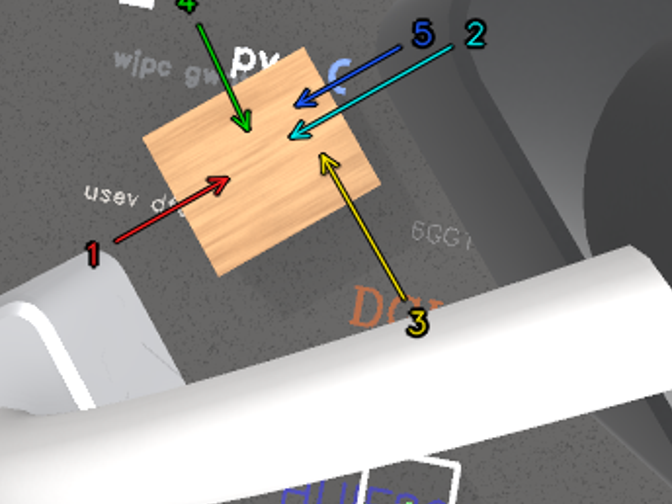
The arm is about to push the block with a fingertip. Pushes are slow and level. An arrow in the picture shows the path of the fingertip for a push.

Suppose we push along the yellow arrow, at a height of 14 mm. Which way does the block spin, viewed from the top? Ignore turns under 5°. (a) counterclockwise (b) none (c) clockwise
a

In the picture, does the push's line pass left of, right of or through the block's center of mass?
Right of it

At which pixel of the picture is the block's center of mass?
(260, 157)

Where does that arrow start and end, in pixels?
From (404, 298) to (322, 155)
